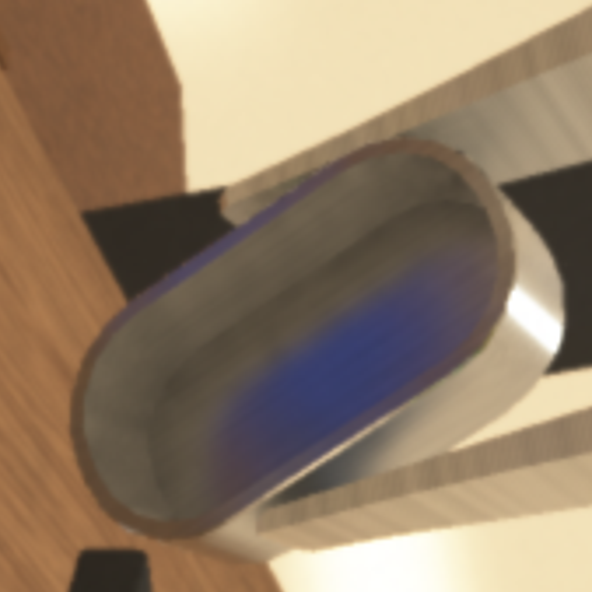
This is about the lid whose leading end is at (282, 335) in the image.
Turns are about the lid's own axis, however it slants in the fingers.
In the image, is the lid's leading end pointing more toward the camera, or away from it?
Toward
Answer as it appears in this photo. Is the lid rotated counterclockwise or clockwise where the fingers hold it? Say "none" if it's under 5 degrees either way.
Counterclockwise
